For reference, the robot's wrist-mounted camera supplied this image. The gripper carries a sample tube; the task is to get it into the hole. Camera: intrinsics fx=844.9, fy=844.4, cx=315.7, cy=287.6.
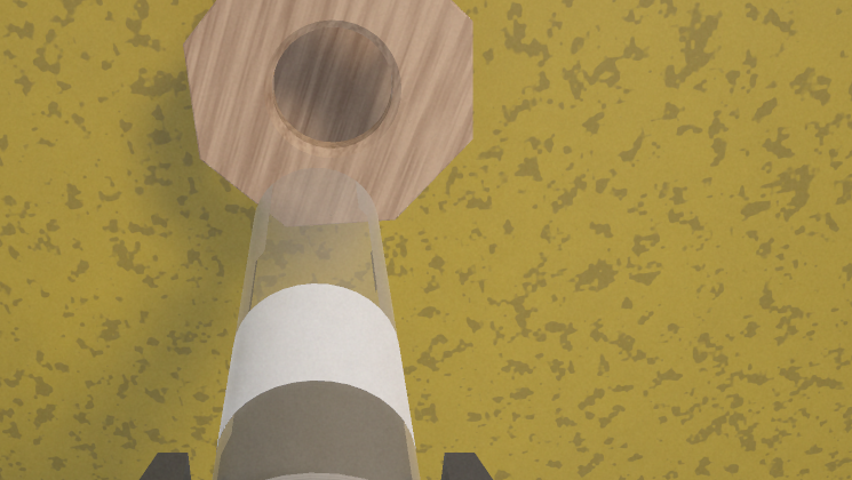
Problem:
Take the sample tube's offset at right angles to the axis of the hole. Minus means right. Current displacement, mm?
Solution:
2.3 mm
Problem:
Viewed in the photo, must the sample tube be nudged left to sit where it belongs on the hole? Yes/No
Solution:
No
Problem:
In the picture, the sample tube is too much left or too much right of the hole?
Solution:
Too much left
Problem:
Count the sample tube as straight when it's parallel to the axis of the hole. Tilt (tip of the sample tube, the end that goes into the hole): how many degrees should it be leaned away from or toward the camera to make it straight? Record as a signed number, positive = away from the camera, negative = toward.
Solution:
2°
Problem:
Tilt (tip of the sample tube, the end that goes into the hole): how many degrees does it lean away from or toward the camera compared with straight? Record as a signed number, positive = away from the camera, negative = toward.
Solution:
-2°
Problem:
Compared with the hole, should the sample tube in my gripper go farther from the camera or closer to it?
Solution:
It should go closer to the camera.
